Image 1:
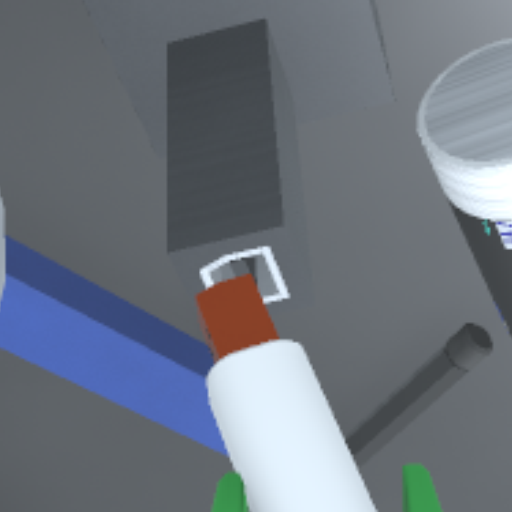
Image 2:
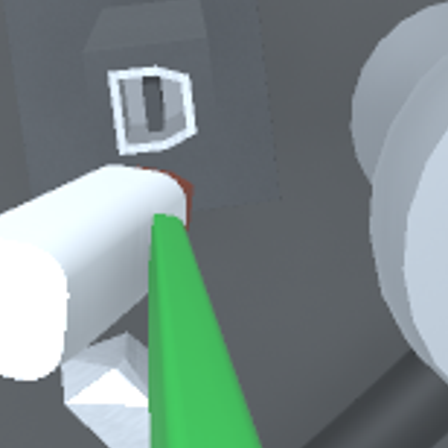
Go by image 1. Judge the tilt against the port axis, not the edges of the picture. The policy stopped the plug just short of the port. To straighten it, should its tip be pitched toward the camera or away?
Its tip should be pitched away from the camera.
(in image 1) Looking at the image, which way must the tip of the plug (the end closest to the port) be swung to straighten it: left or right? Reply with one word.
right
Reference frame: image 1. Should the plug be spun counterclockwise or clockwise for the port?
Counterclockwise
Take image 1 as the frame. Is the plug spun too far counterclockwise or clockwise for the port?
Clockwise
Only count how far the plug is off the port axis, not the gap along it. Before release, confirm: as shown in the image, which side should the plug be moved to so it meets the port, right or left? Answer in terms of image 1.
Right
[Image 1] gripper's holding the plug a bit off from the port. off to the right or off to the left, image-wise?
to the left
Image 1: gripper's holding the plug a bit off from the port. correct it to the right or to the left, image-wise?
to the right
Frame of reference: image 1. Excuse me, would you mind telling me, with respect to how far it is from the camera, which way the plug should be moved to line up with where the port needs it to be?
Farther from the camera
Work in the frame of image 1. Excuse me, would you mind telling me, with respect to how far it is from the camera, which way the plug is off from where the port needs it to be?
Too near the camera
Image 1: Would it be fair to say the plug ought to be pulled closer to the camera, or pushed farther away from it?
pushed
